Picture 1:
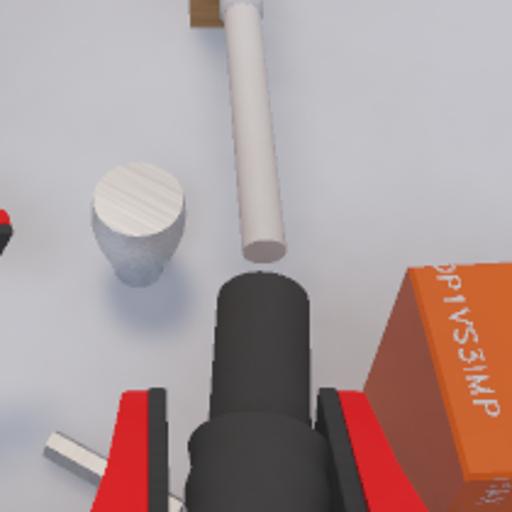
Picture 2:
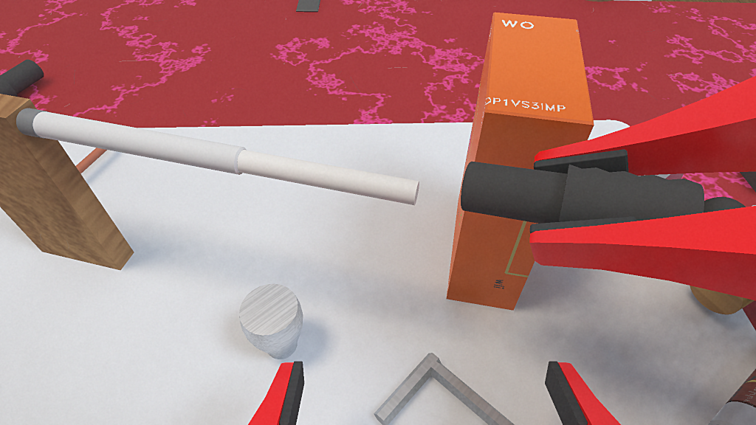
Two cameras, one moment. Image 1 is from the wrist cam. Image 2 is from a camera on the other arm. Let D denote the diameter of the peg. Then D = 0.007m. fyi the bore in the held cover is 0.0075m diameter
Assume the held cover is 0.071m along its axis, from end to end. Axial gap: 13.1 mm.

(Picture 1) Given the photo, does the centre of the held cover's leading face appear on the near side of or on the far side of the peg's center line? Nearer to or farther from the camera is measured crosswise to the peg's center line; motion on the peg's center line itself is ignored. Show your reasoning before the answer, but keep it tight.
Picture 1: leading end at (263, 299), peg at (264, 252)
Picture 2: leading end at (466, 185), peg at (416, 193)
Let g be the gap along the axis, d the offset away from picture 1's camera, and s the offset to the right in picture 1
s ≈ -0.8 mm
In picture 1 it looks 6.6 mm out along the axis: 0.85 g + 0.53 d = 6.6
In picture 2 it looks -4.2 mm across the axis (down is positive): 0.58 d - 0.81 s = -4.2
Solving: g = 13.0 mm, d = -8.4 mm
Answer: Near side
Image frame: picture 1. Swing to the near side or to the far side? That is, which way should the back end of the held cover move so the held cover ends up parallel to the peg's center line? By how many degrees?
9° to the far side
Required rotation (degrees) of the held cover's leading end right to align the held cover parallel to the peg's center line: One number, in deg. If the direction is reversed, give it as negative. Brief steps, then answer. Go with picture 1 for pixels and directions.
Leading end at (263, 299)
20 mm back along its center line: (259, 426)
If it were straight, that would be at (275, 438)
The difference has a component of 14.6 px left
At about 7.89 px/mm, that's 14.6 / 7.89 = 1.9 mm
Its back end leans asin(1.9 / 20) = 5° that way, so its leading end points right
Answer: -5
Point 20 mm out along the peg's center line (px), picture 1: (275, 371)
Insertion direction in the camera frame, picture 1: [0.00, -0.74, 0.68]
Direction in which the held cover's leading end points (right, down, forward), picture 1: [0.11, -0.62, 0.77]
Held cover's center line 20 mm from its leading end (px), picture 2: (547, 198)
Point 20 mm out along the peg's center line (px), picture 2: (488, 206)
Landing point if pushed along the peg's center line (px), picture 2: (417, 177)
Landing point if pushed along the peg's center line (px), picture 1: (256, 222)
